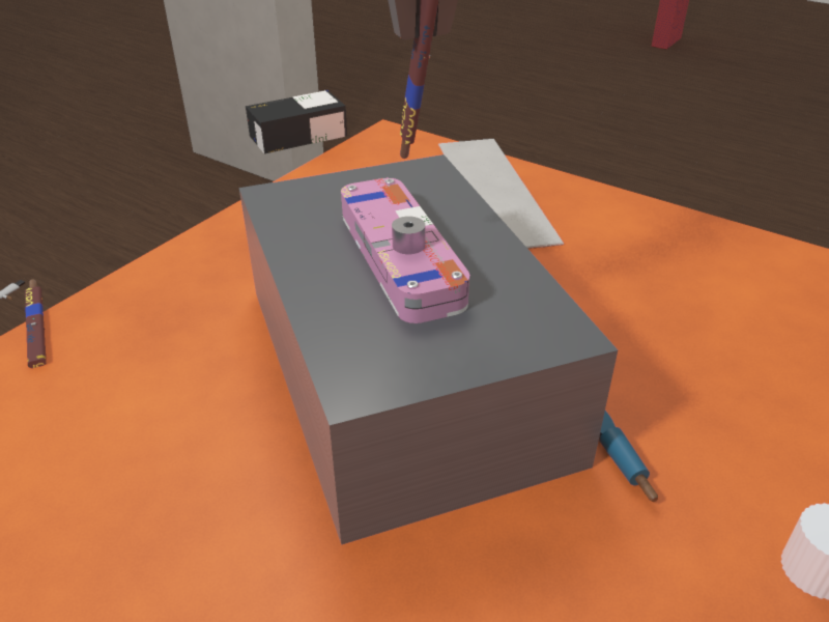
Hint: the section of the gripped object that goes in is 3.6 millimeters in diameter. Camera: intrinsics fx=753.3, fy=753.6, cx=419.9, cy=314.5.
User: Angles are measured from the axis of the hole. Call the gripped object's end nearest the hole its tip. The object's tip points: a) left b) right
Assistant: a
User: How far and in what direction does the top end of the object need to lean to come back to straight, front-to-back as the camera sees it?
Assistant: 15° away from the camera
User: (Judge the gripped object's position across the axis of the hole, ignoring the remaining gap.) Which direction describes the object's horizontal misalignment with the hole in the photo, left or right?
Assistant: Left
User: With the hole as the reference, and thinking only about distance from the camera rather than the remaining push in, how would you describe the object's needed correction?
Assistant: Closer to the camera
